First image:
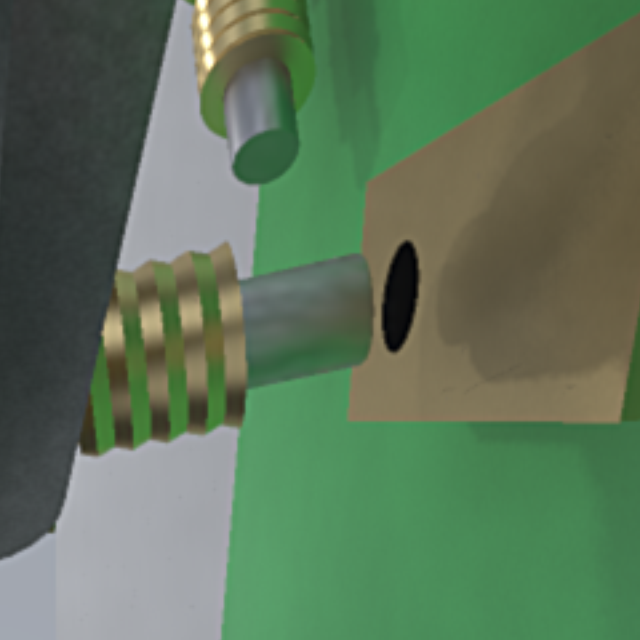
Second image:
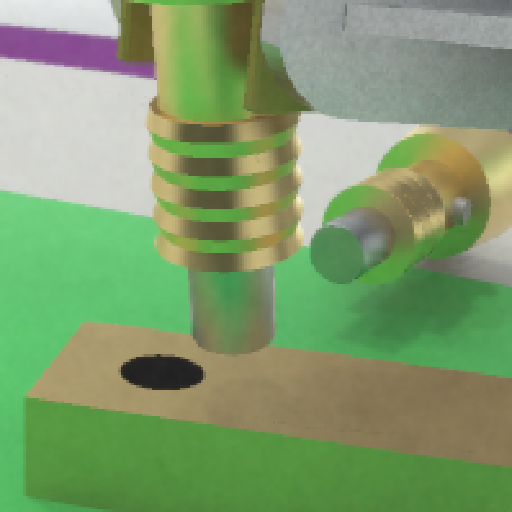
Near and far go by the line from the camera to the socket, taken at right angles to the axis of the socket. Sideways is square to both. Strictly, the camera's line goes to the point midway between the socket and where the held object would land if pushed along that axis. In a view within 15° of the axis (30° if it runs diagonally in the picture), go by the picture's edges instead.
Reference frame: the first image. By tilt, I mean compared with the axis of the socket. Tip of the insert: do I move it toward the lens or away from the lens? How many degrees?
Away from the lens, 4°
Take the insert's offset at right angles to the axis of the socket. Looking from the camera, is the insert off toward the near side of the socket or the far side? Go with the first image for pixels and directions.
Near side
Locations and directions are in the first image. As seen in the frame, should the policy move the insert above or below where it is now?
Above
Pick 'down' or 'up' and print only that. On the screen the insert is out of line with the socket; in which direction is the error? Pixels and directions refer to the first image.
down
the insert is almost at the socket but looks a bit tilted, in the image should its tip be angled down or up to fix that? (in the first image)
its tip should be angled down.
